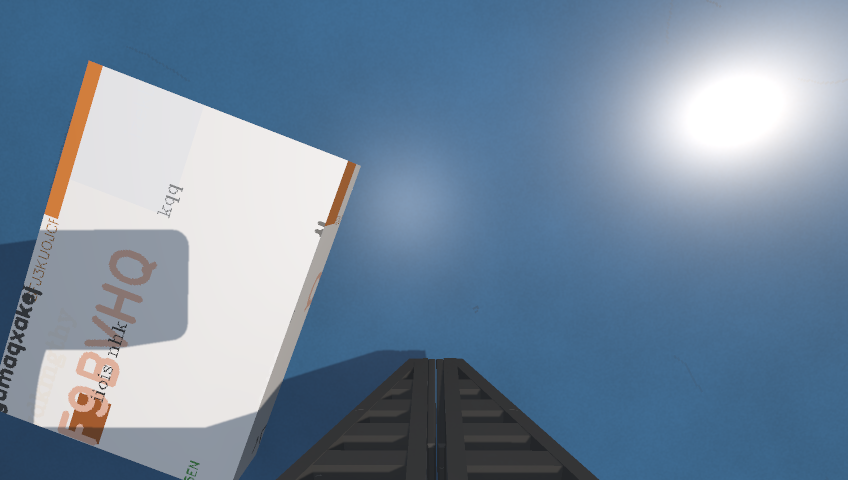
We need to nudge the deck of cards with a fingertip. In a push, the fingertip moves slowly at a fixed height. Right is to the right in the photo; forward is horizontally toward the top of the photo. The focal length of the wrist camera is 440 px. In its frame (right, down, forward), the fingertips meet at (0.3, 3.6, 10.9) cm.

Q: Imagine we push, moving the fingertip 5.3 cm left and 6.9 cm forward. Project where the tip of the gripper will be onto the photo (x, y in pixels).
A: (210, 98)

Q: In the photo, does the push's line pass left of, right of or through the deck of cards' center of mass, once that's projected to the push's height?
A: Right of it

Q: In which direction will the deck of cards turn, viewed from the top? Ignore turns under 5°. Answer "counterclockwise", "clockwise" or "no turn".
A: counterclockwise

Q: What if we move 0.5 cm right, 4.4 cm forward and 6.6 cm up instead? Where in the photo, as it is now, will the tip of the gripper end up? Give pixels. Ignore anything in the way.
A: (494, 219)
